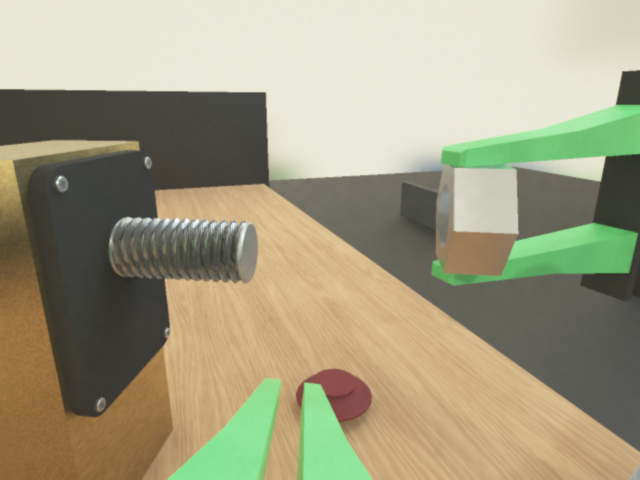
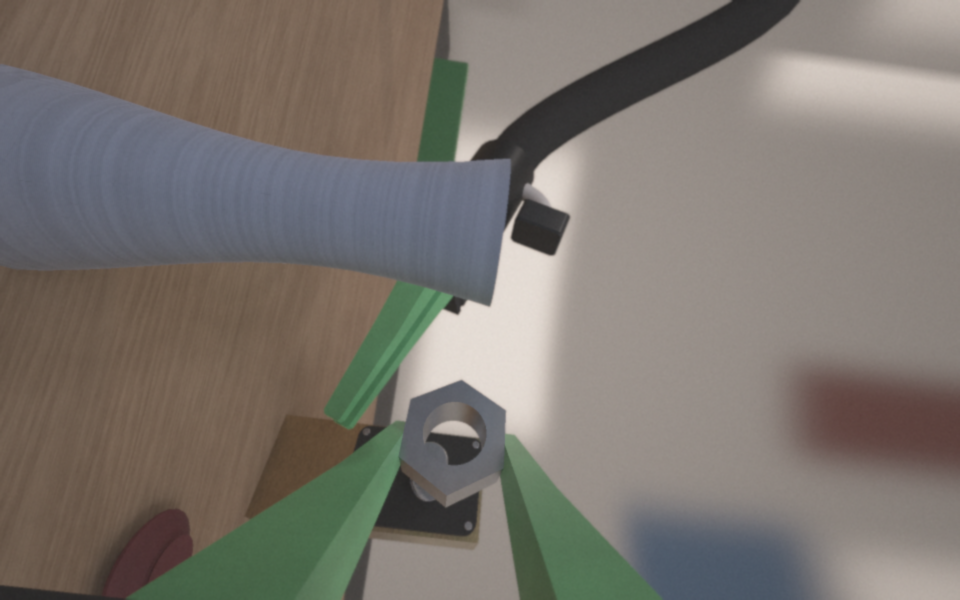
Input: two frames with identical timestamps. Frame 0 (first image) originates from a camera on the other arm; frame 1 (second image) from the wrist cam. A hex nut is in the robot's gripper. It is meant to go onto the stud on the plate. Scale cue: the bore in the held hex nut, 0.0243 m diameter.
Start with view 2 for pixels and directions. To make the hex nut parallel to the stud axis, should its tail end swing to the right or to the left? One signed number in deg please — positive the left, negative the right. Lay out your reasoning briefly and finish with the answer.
Leading end at (453, 449)
20 mm back along its center line: (454, 432)
If it were straight, that would be at (455, 432)
The difference has a component of 0.3 px to the left
At about 2.63 px/mm, that's 0.3 / 2.63 = 0.1 mm
Its tail end leans asin(0.1 / 20) = 0° that way
Final answer: 0

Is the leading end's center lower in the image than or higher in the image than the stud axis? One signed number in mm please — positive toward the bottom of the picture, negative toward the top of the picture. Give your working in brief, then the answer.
Leading end at (453, 449), stud at (428, 461)
Gap along the axis ≈ 71.8 mm
Pushed straight on, it lands at (447, 489)
Its miss has a component of 27.4 px toward the bottom of the picture
Scale that way ≈ 1.85 px/mm
Offset = 27.4 / 1.85 = 14.8 mm
Final answer: 14.8

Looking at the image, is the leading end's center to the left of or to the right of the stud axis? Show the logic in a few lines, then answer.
Leading end at (453, 449), stud at (428, 461)
Gap along the axis ≈ 71.8 mm
Pushed straight on, it lands at (447, 489)
Its miss has a component of 21.6 px to the right
Scale that way ≈ 1.74 px/mm
Offset = 21.6 / 1.74 = 12.4 mm
Final answer: right
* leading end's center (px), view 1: (443, 214)
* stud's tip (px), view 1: (250, 252)
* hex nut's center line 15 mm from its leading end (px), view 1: (484, 216)
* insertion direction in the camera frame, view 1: [-0.99, -0.04, 0.12]
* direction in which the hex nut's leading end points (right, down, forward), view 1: [-0.99, -0.05, 0.12]
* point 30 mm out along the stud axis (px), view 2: (427, 444)
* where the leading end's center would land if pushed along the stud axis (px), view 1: (258, 209)

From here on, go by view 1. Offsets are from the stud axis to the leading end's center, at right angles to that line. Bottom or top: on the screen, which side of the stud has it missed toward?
top

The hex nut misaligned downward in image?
No
